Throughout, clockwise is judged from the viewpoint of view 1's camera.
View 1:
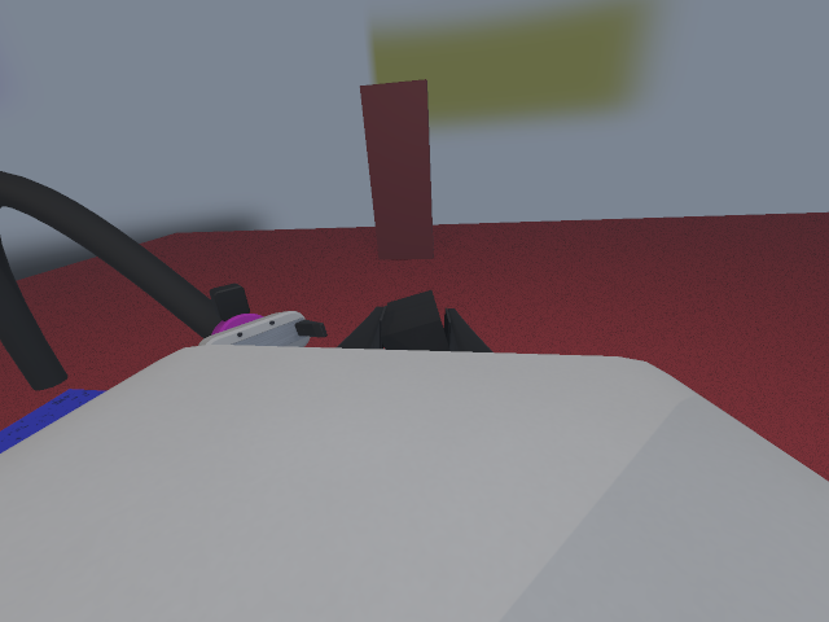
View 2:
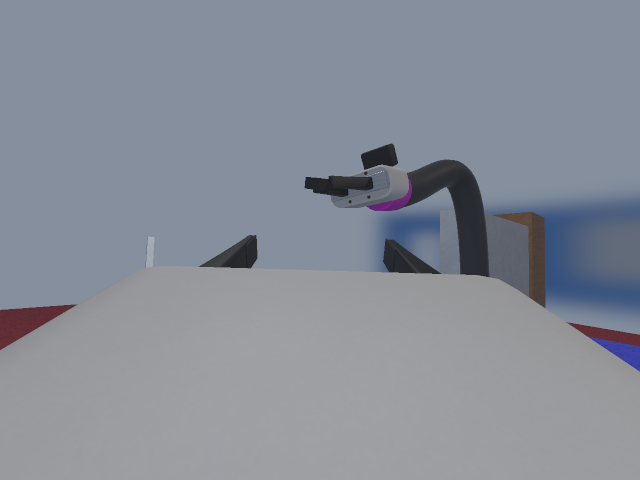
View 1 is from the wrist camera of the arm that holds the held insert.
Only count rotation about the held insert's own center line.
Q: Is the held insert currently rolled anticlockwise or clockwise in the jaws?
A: anticlockwise
